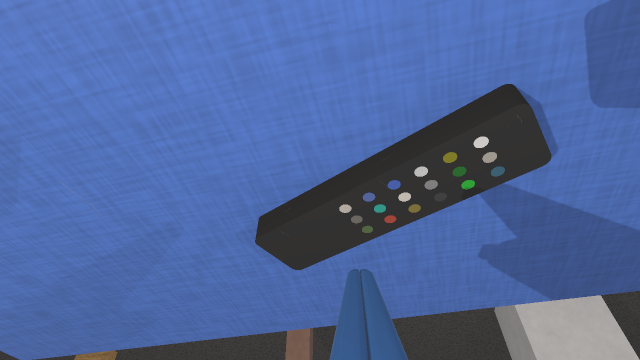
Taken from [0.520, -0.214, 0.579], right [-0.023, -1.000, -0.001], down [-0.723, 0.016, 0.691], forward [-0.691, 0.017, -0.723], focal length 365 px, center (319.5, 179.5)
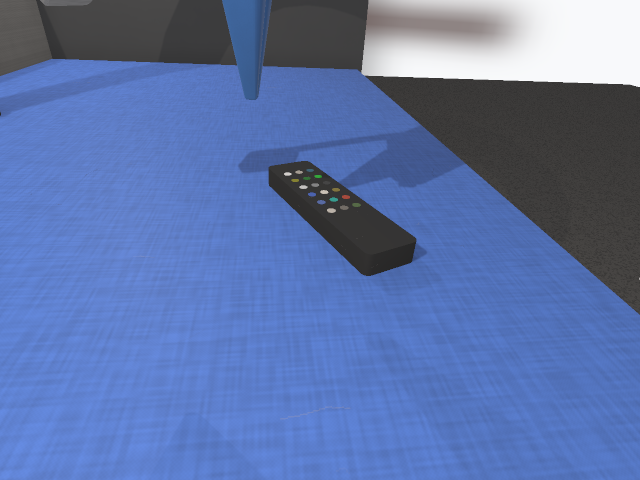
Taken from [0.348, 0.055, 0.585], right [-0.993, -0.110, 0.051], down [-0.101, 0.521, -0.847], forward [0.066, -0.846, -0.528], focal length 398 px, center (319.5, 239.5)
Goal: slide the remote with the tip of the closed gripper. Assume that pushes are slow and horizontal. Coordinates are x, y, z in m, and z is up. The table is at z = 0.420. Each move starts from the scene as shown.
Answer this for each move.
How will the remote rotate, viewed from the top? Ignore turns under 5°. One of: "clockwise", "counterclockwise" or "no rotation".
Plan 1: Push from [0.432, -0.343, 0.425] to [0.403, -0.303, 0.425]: no rotation
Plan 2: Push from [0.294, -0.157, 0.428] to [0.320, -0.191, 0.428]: no rotation
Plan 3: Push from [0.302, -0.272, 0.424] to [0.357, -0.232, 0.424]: clockwise
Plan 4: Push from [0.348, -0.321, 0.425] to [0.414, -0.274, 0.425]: counterclockwise
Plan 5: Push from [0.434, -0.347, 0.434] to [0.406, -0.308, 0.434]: no rotation
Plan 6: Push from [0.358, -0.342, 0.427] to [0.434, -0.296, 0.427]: counterclockwise
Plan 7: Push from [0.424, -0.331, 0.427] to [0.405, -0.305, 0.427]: no rotation
